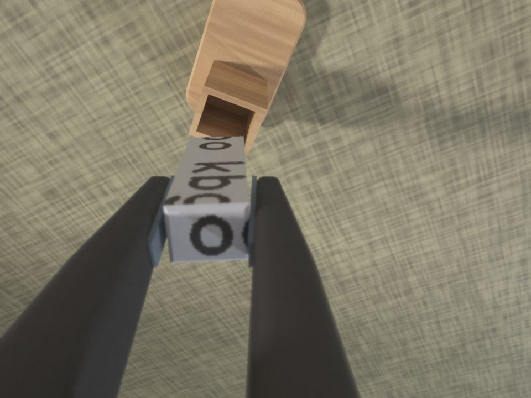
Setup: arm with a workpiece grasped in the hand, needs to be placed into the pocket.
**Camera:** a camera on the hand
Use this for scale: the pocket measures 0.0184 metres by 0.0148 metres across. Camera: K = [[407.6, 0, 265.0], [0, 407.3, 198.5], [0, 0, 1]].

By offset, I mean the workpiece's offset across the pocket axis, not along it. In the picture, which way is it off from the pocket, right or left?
left
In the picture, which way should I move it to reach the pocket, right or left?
right
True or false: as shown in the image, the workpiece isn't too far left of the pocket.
False
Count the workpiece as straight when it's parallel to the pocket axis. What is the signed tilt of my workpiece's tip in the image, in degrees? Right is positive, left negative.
-2°
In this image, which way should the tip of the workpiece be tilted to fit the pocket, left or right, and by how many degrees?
Right, 2 degrees
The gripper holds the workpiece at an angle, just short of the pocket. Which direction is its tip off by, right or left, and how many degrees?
Left, 2 degrees
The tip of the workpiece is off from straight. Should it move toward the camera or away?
toward
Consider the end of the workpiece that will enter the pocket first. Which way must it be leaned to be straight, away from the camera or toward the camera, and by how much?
Toward the camera, 12°
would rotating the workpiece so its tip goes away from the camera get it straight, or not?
no
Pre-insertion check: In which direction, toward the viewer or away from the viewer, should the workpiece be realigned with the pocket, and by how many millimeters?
Toward the viewer, 5.3 mm
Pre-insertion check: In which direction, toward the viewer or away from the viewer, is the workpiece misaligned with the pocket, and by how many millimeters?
Away from the viewer, 5.3 mm
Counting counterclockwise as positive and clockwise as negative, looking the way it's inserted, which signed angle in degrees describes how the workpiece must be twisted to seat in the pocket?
-22°
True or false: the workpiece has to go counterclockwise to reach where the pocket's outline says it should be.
False.
